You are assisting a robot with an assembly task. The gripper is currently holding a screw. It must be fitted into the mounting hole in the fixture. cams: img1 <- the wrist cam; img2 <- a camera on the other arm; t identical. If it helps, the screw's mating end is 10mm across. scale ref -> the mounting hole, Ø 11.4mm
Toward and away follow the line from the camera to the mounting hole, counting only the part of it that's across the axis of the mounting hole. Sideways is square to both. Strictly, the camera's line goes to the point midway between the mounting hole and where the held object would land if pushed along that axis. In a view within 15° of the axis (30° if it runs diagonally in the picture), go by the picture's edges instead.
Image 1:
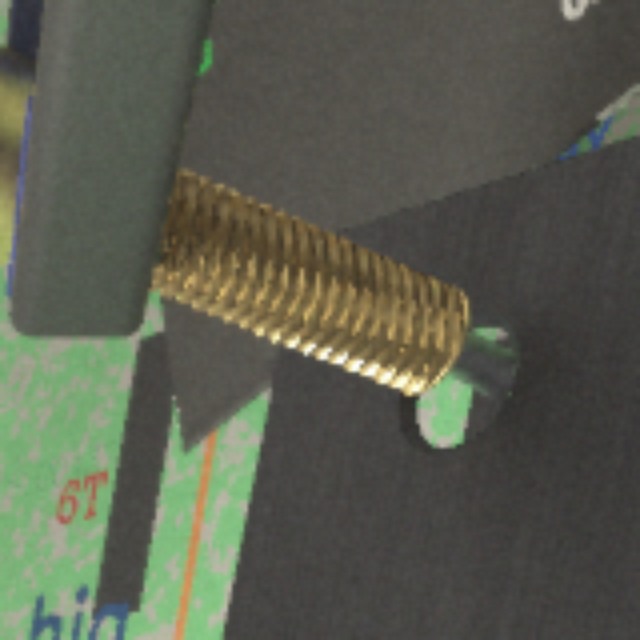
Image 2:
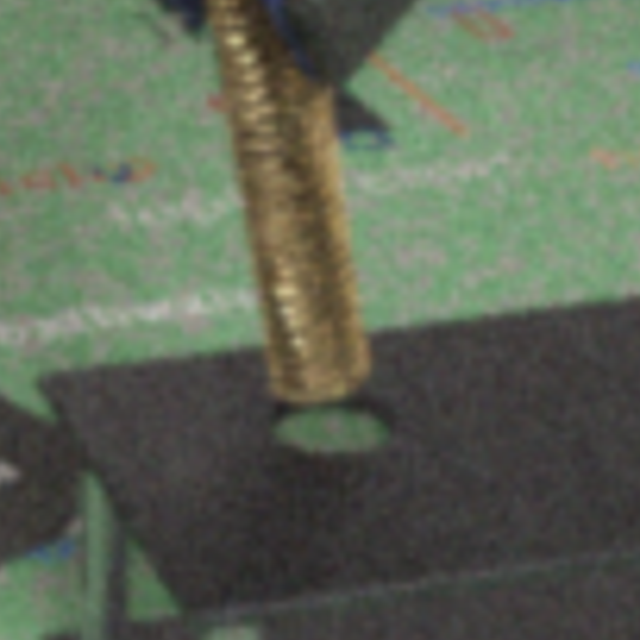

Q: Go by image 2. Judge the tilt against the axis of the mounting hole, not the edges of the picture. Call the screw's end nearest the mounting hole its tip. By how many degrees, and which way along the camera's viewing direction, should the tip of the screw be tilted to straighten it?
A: 2.8° toward the camera
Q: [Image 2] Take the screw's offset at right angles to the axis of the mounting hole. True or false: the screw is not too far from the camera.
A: False
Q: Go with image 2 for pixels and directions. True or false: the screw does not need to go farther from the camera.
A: True
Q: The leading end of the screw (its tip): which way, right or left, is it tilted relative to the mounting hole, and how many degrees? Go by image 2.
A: Right, 11.1°
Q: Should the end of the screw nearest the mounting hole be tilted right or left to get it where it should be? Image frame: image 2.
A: left
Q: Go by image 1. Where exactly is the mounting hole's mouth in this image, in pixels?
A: x=456, y=382
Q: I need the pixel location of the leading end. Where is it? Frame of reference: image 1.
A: x=435, y=343
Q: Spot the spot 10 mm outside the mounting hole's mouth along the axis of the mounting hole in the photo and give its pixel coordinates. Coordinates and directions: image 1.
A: x=382, y=343
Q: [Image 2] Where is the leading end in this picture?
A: x=320, y=378
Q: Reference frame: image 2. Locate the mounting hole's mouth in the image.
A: x=331, y=420
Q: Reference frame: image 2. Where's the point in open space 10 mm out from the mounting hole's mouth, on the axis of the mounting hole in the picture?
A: x=336, y=320
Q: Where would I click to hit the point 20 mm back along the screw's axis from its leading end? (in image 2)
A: x=288, y=177
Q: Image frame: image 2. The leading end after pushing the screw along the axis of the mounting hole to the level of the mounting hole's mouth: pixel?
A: x=319, y=409
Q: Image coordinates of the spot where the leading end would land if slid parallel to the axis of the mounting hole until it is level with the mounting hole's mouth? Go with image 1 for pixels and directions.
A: x=458, y=355
